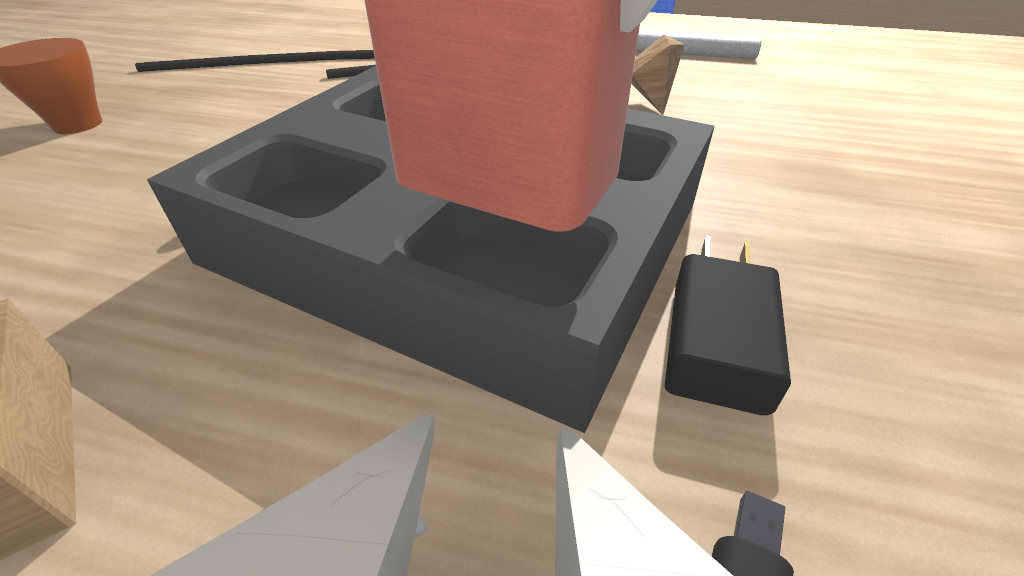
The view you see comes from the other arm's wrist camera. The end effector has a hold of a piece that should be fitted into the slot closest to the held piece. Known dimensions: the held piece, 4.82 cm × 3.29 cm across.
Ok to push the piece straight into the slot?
Yes. It's lined up and straight, so push it straight in.
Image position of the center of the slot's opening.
(506, 237)
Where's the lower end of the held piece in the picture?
(507, 176)
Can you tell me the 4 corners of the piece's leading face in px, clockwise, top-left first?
(391, 184), (460, 132), (619, 169), (571, 236)
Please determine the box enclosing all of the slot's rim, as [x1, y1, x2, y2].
[390, 184, 617, 308]
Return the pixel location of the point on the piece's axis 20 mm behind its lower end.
(506, 95)
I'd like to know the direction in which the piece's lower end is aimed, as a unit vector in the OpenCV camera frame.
[0.01, 0.74, 0.67]
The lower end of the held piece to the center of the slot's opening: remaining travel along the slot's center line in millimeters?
18.6 mm
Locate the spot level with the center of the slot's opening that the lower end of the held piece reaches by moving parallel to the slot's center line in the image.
(508, 238)
